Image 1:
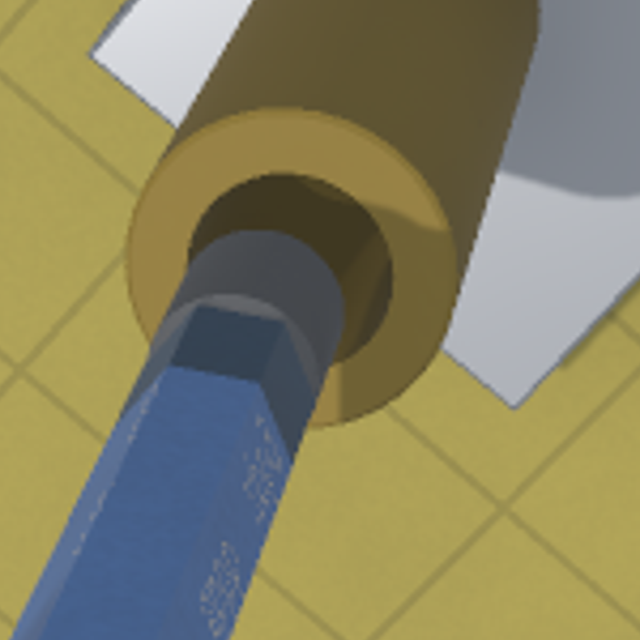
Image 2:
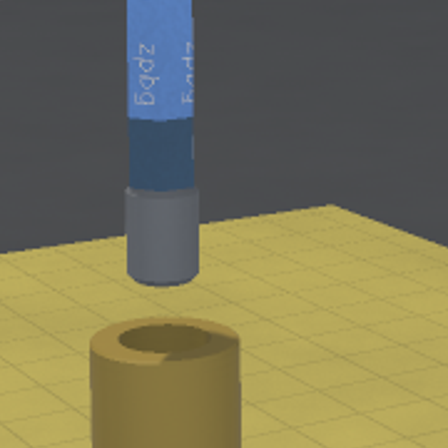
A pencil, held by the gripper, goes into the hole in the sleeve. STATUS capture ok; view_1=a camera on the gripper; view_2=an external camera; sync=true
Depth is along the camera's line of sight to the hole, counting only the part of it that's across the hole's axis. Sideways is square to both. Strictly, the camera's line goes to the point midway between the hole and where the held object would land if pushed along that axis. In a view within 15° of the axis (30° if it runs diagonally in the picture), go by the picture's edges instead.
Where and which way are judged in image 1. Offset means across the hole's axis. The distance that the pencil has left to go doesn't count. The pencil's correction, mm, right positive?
0.7 mm

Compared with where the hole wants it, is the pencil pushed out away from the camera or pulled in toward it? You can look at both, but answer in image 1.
Pulled in

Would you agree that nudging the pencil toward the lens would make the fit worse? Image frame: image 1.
Yes
